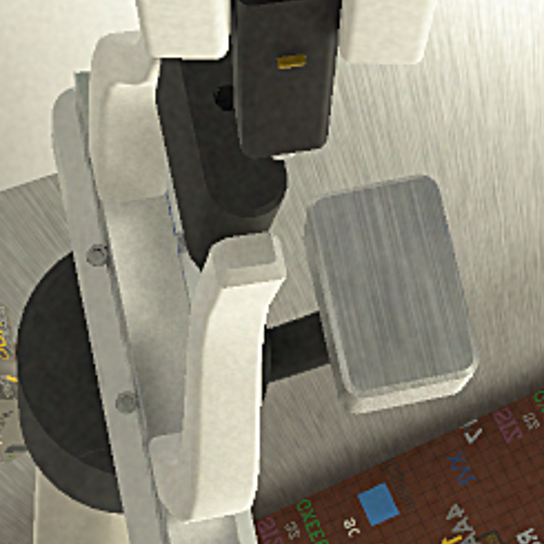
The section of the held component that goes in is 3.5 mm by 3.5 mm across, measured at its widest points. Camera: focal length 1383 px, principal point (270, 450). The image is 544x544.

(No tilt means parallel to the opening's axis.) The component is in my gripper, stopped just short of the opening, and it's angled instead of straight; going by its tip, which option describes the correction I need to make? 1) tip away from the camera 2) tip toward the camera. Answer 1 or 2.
2
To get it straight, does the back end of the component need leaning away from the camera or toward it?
Away from the camera
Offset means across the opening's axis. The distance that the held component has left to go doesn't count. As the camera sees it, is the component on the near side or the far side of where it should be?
the near side
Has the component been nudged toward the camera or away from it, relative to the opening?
Toward it
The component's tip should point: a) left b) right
a
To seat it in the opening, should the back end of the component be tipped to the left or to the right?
right
